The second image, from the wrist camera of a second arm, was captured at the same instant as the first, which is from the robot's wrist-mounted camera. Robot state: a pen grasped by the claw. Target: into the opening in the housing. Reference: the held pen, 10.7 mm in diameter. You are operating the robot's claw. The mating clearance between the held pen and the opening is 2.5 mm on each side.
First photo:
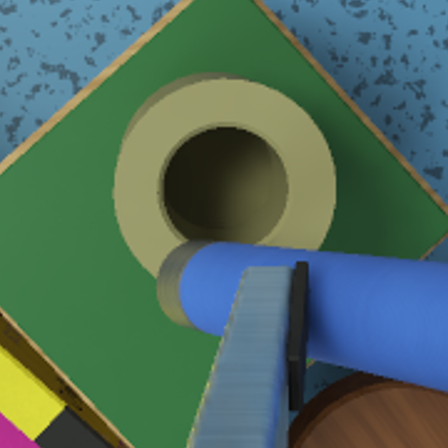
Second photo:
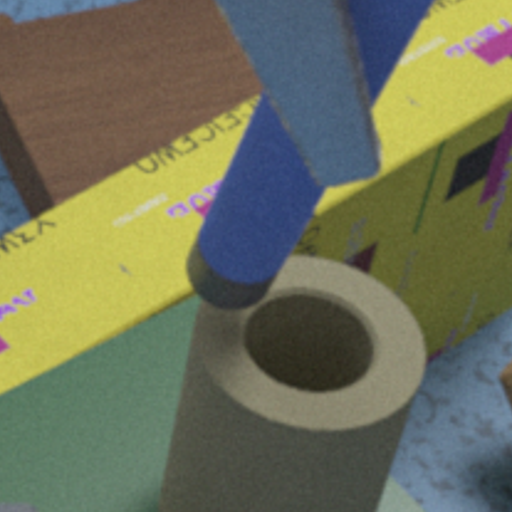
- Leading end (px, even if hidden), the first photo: (195, 283)
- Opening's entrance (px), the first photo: (226, 189)
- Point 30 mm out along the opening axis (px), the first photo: (240, 217)
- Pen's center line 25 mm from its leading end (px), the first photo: (275, 297)
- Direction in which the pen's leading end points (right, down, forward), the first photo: [-0.45, 0.08, 0.89]
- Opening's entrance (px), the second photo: (309, 339)
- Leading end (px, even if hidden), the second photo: (227, 273)
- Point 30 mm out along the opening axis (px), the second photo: (355, 164)
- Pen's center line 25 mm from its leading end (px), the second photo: (273, 183)
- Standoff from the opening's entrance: 5.5 mm
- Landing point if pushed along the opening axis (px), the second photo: (221, 303)
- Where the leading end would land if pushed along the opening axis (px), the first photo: (194, 277)

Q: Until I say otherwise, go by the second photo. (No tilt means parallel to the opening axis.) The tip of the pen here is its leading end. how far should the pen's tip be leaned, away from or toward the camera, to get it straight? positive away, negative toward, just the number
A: -17°

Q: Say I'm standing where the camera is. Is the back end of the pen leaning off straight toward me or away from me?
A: Toward

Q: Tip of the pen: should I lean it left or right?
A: Right.

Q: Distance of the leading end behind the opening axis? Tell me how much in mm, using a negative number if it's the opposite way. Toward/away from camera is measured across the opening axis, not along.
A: +2.5

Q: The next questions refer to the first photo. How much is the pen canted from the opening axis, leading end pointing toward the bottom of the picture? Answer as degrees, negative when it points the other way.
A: +5
